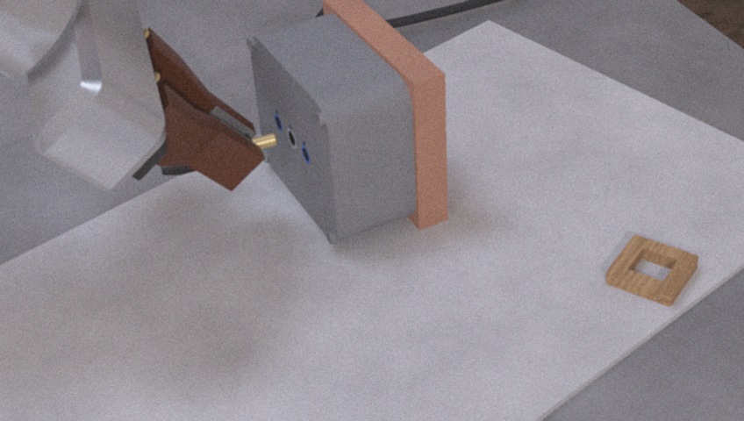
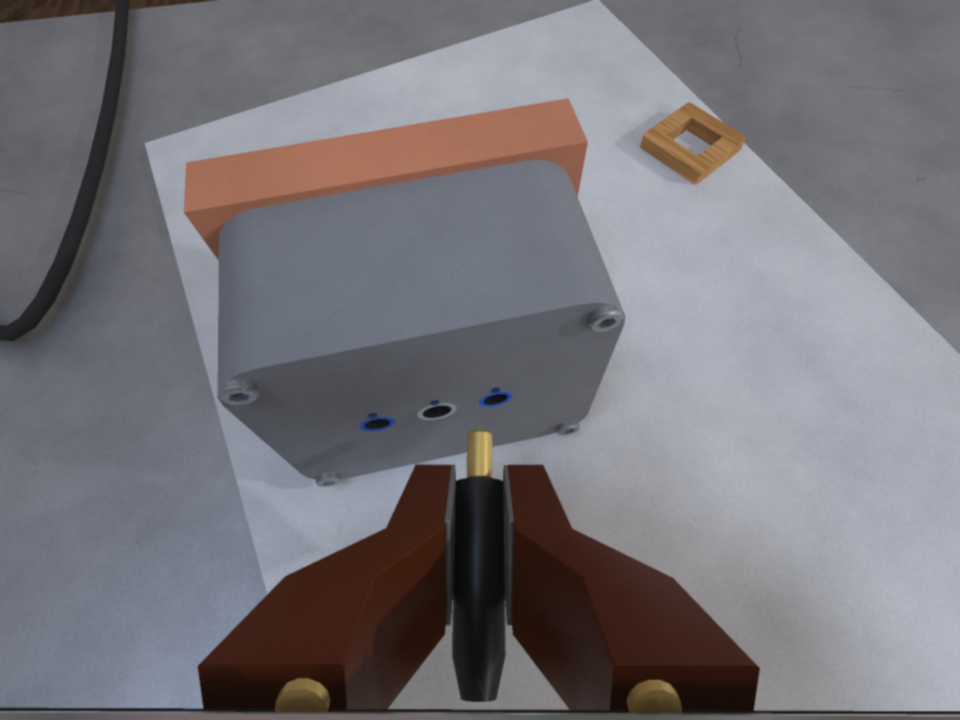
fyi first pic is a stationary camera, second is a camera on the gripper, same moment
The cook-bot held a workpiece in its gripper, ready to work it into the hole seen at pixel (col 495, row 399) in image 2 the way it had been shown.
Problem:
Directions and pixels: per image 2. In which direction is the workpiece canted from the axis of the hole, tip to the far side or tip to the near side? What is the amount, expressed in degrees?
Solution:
near side, 3°
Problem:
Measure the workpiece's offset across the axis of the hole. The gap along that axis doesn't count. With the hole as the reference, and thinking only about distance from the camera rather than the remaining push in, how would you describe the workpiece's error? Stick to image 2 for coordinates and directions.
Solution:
Closer to the camera than the target
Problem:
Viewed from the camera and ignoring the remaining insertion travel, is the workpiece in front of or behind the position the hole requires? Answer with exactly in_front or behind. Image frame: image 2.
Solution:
in_front
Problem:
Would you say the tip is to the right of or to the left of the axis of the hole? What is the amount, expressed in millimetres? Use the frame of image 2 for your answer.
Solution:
left, 5 mm
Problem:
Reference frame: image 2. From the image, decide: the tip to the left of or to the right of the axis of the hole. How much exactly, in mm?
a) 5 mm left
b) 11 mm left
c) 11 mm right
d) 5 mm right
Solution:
a
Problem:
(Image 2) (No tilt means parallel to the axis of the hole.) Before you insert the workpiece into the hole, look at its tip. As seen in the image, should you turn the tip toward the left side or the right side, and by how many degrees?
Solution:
The left side, 13 degrees
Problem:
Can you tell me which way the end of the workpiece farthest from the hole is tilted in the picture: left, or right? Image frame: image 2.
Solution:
Left
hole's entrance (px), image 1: (305, 154)
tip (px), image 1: (276, 138)
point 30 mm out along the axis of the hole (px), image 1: (241, 176)
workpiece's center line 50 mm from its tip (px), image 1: (161, 167)
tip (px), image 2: (479, 431)
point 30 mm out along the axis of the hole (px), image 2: (526, 523)
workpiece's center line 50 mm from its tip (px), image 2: (478, 697)
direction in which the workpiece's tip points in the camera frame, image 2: [0.00, -0.92, 0.40]
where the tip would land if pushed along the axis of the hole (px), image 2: (470, 389)
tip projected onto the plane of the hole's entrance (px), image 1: (298, 131)
